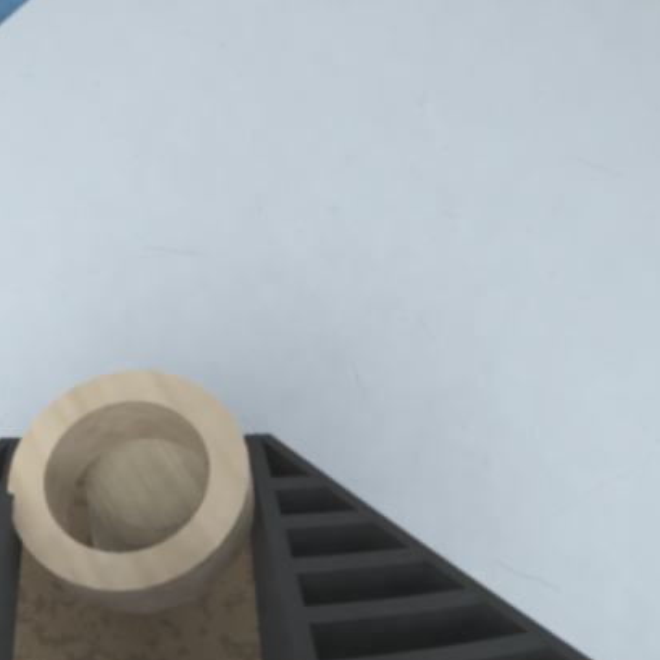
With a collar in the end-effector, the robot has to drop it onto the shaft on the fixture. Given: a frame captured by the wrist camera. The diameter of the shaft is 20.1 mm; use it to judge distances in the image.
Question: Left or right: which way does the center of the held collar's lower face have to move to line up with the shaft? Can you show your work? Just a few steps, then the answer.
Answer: Bottom at (141, 506), shaft at (152, 479)
Gap along the axis ≈ 5.3 mm
Pushed straight on, it lands at (141, 521)
Its miss has a component of 9.7 px left
Scale that way ≈ 6.82 px/mm
Offset = 9.7 / 6.82 = 1.4 mm
Final answer: Right

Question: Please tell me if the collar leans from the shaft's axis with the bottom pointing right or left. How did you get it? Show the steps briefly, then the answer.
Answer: Bottom at (141, 506)
10 mm back along its center line: (127, 478)
If it were straight, that would be at (141, 476)
The difference has a component of 14.4 px left
At about 7.78 px/mm, that's 14.4 / 7.78 = 1.9 mm
Its top leans asin(1.9 / 10) = 11° that way, so its bottom points right
Final answer: Right

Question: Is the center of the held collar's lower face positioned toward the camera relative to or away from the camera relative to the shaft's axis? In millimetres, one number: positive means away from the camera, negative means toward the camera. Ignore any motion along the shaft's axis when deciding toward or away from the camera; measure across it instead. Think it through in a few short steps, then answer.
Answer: Bottom at (141, 506), shaft at (152, 479)
Gap along the axis ≈ 5.3 mm
Pushed straight on, it lands at (141, 521)
Its miss has a component of 41.8 px toward the camera
Scale that way ≈ 6.12 px/mm
Offset = 41.8 / 6.12 = 6.8 mm
Final answer: -6.8

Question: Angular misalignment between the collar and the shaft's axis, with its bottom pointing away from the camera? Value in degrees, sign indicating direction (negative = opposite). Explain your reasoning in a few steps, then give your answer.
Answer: Bottom at (141, 506)
10 mm back along its center line: (127, 478)
If it were straight, that would be at (141, 476)
The difference has a component of 1.0 px toward the camera
At about 6.91 px/mm, that's 1.0 / 6.91 = 0.1 mm
Its top leans asin(0.1 / 10) = 1° that way, so its bottom points away from the camera
Final answer: 1

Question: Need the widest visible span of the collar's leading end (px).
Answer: 224

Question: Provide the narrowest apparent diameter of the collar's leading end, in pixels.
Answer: 199

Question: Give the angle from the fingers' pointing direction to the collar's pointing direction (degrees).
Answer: 71

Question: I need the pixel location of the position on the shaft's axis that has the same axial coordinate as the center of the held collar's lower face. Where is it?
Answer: (152, 463)
